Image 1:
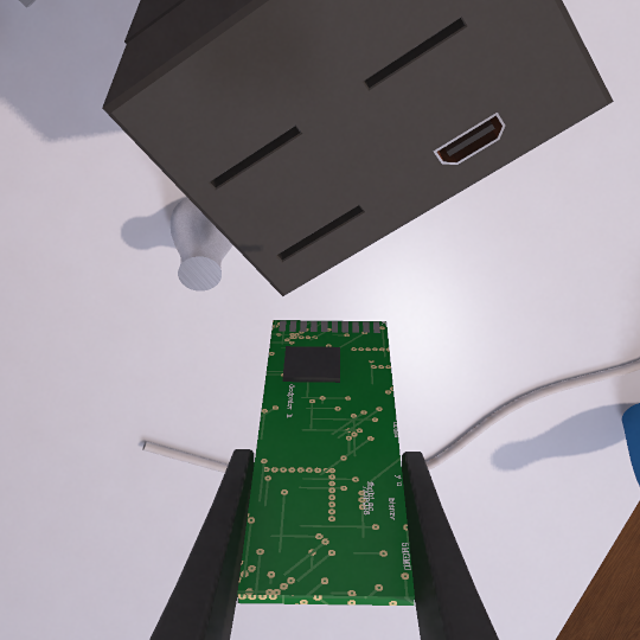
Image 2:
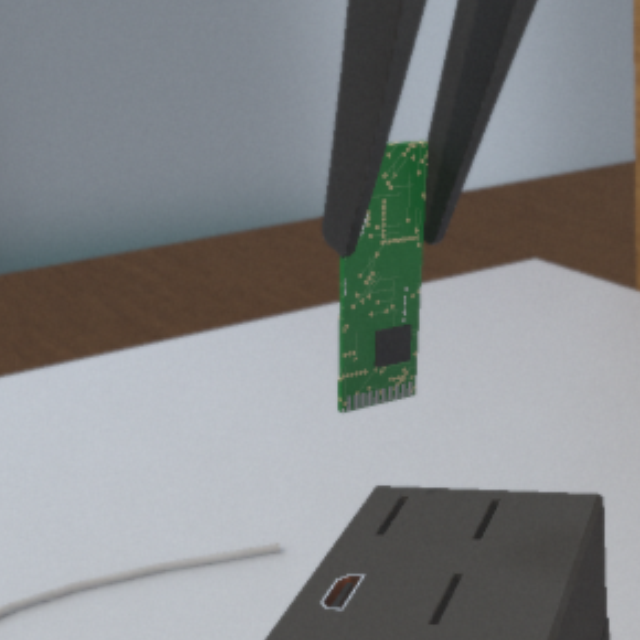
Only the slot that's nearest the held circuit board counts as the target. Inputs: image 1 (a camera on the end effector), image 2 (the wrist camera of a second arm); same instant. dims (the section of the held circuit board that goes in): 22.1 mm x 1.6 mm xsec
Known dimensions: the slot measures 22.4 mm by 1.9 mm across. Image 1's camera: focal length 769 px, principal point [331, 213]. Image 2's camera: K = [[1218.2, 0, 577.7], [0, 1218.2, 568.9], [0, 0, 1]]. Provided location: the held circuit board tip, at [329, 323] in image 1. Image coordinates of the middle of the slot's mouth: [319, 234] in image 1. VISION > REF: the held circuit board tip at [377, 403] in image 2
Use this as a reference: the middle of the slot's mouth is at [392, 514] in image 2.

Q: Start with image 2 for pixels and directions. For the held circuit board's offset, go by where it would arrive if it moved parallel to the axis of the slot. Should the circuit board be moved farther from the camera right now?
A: No

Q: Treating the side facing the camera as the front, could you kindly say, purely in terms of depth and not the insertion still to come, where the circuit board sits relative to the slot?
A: Behind it

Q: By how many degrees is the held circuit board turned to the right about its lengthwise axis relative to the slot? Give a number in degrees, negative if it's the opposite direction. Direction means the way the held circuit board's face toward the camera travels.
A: -35

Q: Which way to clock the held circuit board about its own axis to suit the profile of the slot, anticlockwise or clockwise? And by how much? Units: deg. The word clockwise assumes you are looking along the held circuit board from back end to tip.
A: 35 degrees anticlockwise

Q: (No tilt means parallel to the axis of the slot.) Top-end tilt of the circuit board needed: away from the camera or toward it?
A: The top end needs tilting 2° away from the camera.

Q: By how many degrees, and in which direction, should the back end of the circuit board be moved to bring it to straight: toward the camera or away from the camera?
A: 2°, away from the camera
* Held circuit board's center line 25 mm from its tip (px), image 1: [328, 410]
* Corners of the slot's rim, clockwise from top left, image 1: [277, 255], [358, 206], [363, 211], [282, 261]
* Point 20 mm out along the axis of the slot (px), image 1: [326, 289]
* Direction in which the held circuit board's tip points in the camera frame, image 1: [0.01, -0.45, 0.89]
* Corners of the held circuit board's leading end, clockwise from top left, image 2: [337, 411], [411, 393], [415, 395], [341, 413]
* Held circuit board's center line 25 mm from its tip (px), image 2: [380, 302]
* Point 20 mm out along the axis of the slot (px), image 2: [383, 440]
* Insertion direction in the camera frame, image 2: [0.03, 0.88, 0.48]
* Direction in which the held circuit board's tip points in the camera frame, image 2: [-0.11, 0.86, 0.49]
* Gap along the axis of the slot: 29 mm
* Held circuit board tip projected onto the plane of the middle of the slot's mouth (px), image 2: [390, 513]
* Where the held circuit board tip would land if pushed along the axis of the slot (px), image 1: [319, 237]
